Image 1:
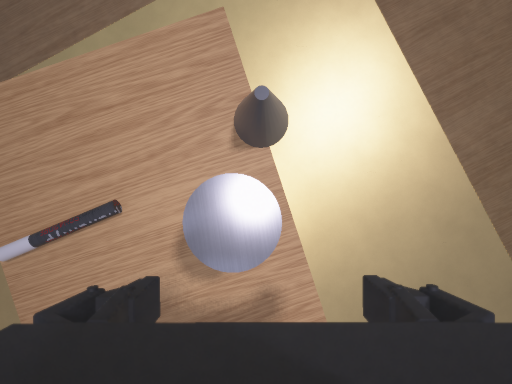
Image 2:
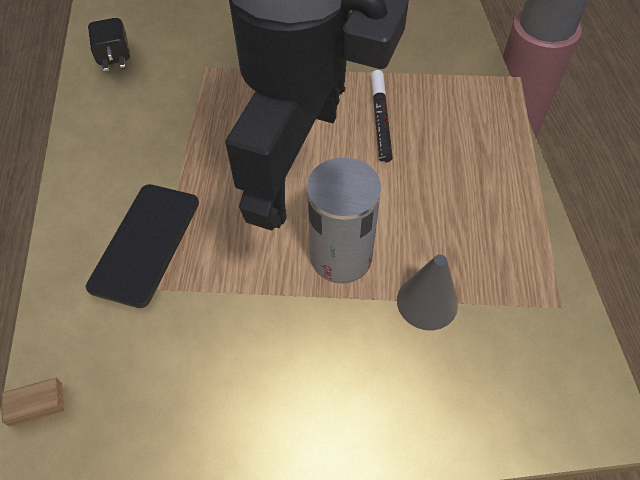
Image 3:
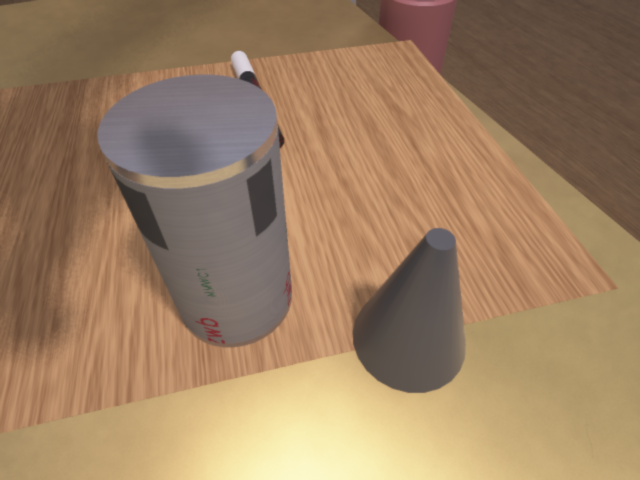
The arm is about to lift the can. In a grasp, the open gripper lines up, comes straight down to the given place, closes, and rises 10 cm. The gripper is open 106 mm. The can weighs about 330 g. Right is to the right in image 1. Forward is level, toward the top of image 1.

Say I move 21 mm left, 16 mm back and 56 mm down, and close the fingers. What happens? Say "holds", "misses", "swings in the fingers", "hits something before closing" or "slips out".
misses

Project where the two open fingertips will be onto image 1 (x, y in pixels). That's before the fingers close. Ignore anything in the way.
[161, 286] and [303, 286]

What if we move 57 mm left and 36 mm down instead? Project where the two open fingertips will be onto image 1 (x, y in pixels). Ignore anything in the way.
[96, 273] and [254, 273]

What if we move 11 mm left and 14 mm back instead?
[140, 321] and [341, 321]
